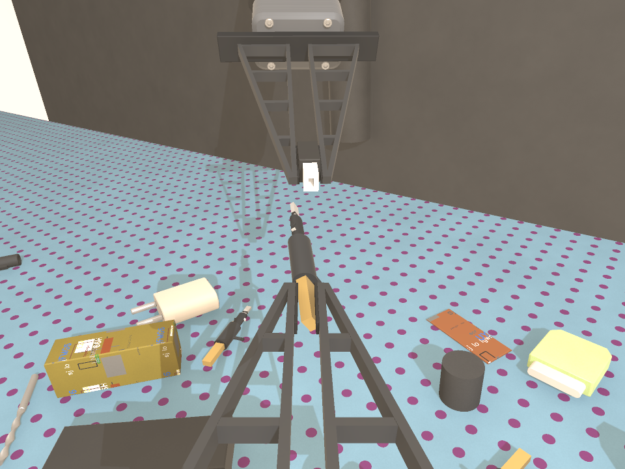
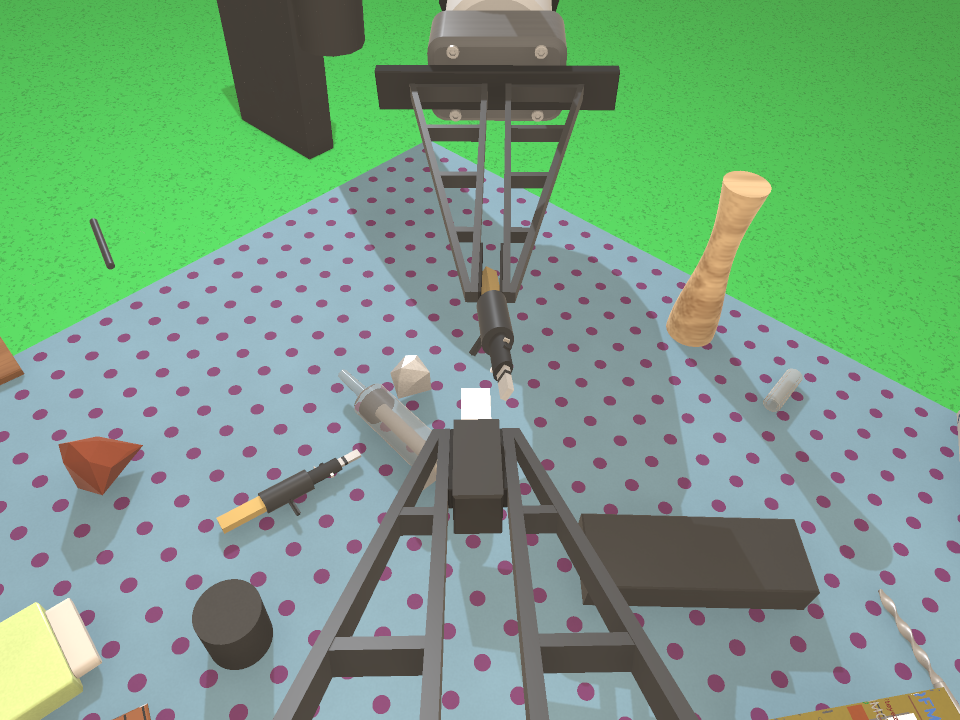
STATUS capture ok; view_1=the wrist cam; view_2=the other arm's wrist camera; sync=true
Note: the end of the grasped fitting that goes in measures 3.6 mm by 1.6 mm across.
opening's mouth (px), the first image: x=311, y=182
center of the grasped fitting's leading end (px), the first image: x=294, y=205
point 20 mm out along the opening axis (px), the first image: x=314, y=208
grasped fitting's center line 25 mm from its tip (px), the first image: x=299, y=246
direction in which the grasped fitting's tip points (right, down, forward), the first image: [-0.12, -0.64, 0.76]
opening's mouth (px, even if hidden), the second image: x=475, y=401
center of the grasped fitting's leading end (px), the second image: x=507, y=394
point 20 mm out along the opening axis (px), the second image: x=474, y=344
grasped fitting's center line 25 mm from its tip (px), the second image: x=497, y=337
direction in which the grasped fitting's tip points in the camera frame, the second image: [0.07, 0.56, -0.83]
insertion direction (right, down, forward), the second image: [0.02, 0.63, -0.77]
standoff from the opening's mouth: 8 mm
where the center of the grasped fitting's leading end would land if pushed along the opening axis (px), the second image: x=509, y=420
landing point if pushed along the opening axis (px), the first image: x=293, y=195
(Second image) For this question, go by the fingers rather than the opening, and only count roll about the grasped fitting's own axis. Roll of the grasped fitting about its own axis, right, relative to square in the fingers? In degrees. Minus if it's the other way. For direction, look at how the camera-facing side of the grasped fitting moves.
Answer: 30
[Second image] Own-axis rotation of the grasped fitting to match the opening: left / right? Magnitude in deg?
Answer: left, 30°
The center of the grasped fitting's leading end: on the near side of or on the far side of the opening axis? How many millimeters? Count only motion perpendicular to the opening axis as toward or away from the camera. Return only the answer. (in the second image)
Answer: far side, 6 mm
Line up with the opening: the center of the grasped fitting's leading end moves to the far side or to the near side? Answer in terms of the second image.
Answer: near side
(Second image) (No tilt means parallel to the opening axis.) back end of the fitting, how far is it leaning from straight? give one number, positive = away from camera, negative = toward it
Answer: +5°
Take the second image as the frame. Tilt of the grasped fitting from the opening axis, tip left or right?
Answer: right
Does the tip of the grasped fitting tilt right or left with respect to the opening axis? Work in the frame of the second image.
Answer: right
